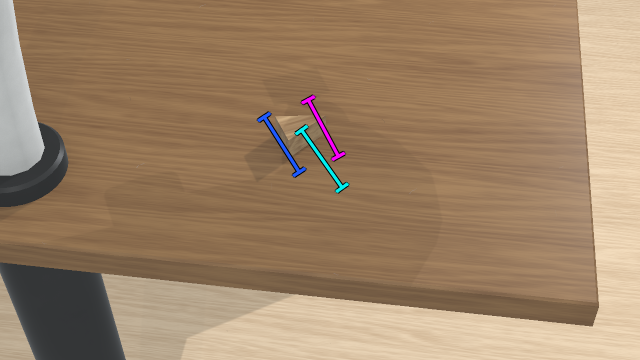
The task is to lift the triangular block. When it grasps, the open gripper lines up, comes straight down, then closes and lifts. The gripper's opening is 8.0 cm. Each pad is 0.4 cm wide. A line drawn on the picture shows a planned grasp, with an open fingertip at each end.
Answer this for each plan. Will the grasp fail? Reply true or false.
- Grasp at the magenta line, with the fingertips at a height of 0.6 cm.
false
